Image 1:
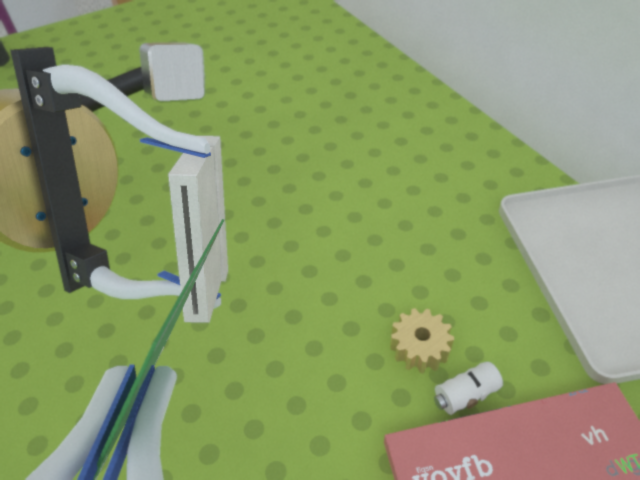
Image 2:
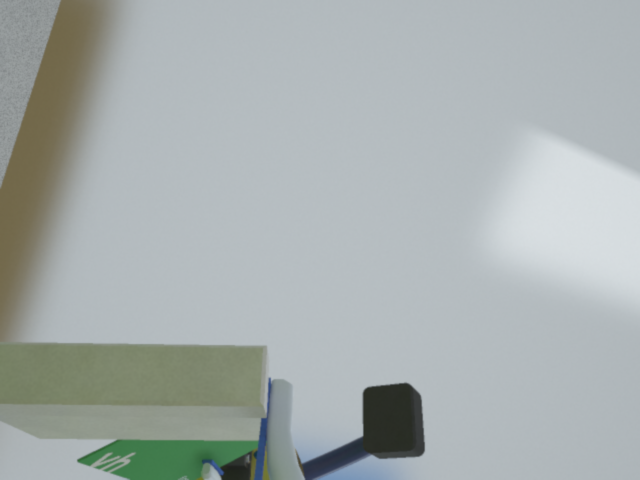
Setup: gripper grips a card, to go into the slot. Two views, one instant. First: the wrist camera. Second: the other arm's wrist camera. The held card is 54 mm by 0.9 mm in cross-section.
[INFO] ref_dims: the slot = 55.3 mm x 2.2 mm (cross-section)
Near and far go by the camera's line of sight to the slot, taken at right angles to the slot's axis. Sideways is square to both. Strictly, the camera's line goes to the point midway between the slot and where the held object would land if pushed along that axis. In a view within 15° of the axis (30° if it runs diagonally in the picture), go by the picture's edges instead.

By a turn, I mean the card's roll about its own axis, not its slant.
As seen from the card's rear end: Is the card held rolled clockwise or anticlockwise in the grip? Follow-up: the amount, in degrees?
Clockwise, 26 deg

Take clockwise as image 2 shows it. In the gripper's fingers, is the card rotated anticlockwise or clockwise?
Anticlockwise

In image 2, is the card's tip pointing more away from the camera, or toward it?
Toward
